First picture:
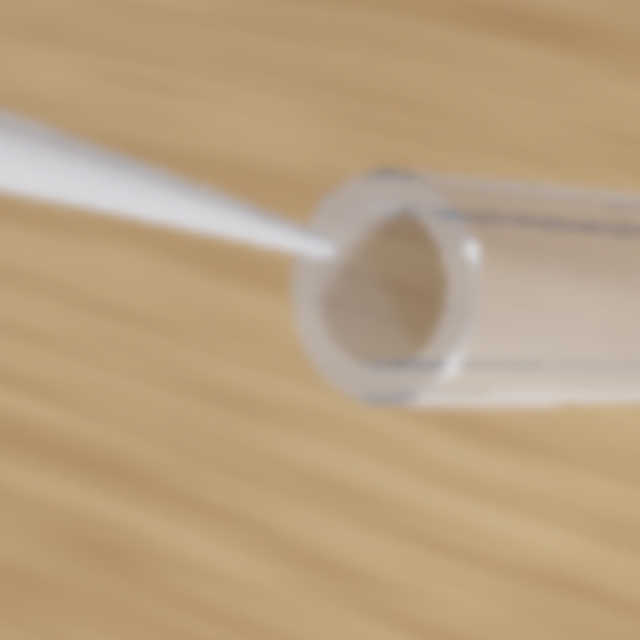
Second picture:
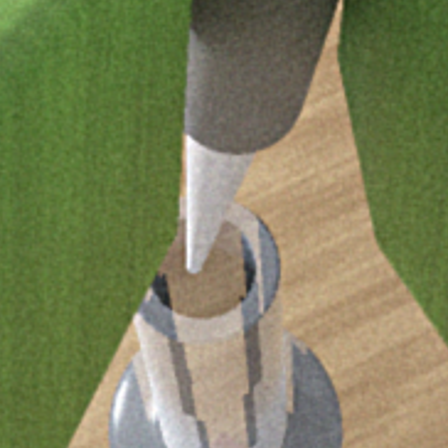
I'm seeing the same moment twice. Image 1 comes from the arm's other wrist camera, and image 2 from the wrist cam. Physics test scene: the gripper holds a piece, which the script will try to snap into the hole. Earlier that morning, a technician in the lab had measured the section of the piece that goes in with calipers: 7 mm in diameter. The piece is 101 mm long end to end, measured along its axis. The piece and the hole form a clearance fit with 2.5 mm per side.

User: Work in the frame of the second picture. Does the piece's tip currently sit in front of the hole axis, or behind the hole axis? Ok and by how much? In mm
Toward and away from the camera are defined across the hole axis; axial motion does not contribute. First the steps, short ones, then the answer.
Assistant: The second picture: tip at (194, 266), hole at (201, 266)
The first picture: tip at (327, 247), hole at (380, 287)
Let g be the gap along the axis, d the offset away from the second picture's camera, and s the offset to the right in the second picture
s ≈ -0.8 mm
In the second picture it looks 0.0 mm out along the axis: 0.37 g + 0.93 d + 0.01 s = 0.0
In the first picture it looks 3.7 mm out along the axis: 0.62 g + 0.37 d + 0.69 s = 3.7
Solving: g = 9.0 mm, d = -3.6 mm
=> in front, 3.6 mm
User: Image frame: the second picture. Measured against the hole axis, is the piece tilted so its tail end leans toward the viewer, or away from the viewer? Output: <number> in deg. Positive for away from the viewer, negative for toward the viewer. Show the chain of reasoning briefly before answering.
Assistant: If it were straight, the piece would be seen about 22° from end-on
It's seen about 14° from end-on
Its tail end leans 22 - 14 = 8° toward the viewer, so its tip points away from the viewer
=> -8
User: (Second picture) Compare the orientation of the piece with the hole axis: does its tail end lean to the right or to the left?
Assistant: right
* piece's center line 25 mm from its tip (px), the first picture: (66, 169)
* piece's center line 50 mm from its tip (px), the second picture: (230, 107)
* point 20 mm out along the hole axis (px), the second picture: (190, 189)
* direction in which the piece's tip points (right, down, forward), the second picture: [-0.03, 0.46, 0.89]
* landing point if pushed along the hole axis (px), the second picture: (199, 297)
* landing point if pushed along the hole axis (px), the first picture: (407, 250)
